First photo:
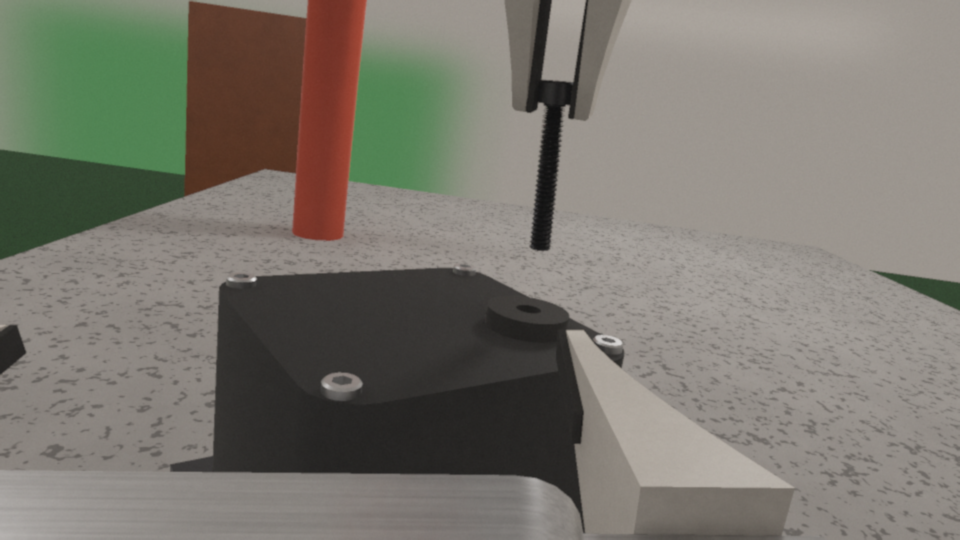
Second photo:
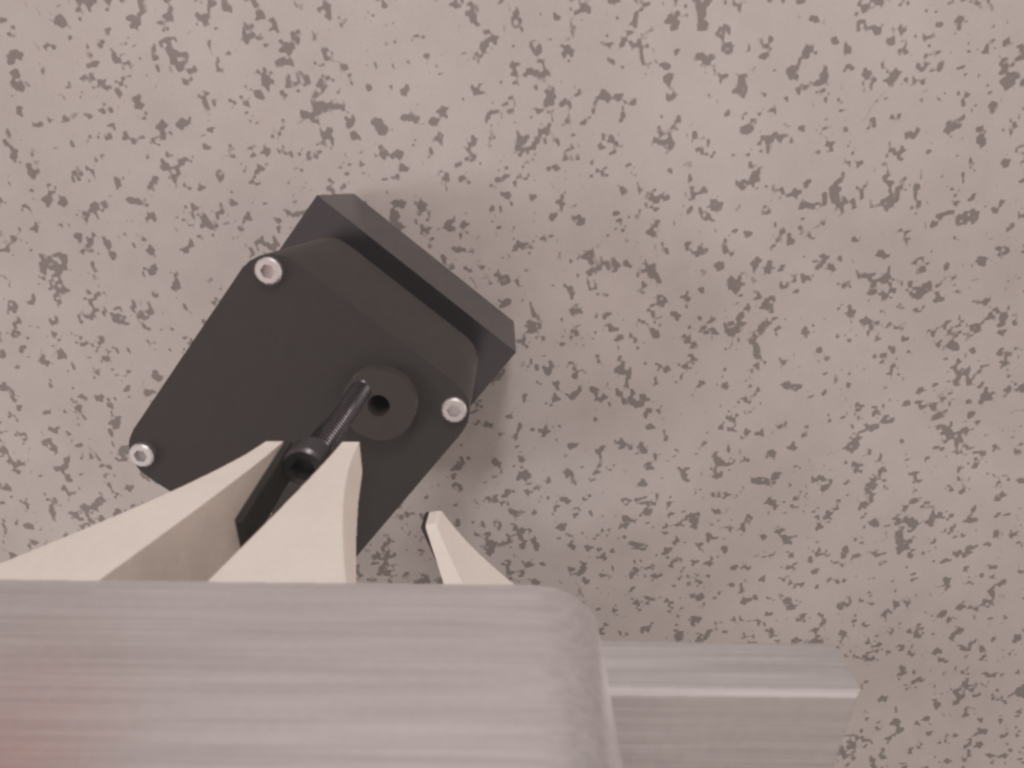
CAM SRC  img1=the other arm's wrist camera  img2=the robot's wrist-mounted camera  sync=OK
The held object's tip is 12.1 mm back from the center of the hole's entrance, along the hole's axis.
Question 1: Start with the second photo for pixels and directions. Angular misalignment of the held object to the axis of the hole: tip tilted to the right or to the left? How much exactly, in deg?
right, 3°

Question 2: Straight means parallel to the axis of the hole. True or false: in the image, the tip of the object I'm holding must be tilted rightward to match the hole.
False

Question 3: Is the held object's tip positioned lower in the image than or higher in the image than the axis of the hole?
higher

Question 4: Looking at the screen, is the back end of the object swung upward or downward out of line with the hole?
downward

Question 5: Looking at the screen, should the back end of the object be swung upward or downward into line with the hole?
upward

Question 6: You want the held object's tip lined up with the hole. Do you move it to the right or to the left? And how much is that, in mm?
right, 1 mm

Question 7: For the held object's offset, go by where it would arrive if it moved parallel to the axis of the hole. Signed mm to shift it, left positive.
-1 mm
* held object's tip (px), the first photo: (539,248)
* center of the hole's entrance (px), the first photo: (528,309)
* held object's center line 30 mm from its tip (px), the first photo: (553,113)
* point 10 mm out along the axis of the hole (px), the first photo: (535,265)
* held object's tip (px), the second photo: (361,389)
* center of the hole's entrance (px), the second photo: (378,405)
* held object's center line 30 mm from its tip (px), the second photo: (316,451)
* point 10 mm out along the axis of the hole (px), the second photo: (370,420)
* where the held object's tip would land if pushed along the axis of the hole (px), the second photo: (372,374)
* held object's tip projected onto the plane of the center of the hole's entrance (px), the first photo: (531,298)
